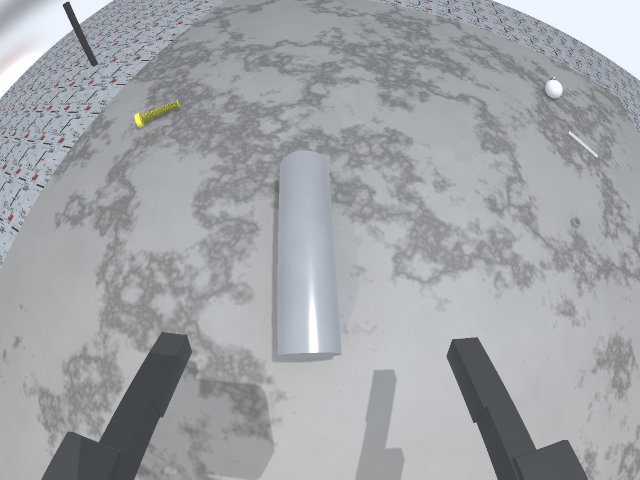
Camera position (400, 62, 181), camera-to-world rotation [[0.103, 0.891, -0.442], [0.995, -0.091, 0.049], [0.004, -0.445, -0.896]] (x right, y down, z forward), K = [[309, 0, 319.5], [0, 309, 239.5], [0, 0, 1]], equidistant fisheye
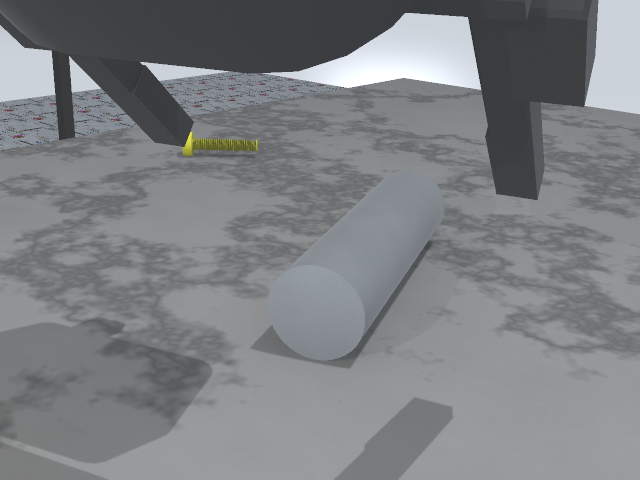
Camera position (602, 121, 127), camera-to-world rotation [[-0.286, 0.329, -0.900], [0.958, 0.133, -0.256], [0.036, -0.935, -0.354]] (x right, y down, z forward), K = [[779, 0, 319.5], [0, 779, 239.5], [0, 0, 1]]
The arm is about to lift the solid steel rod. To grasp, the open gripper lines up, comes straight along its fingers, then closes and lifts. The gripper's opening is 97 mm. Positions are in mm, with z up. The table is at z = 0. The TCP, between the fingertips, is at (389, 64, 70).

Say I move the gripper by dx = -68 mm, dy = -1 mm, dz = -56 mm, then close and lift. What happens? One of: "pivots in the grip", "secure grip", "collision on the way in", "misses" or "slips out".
secure grip

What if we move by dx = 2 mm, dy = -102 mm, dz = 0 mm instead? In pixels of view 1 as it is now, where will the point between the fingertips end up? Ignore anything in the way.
(83, 357)

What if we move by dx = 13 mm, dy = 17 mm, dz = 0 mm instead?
(370, 381)

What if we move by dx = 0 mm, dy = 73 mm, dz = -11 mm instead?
(486, 326)
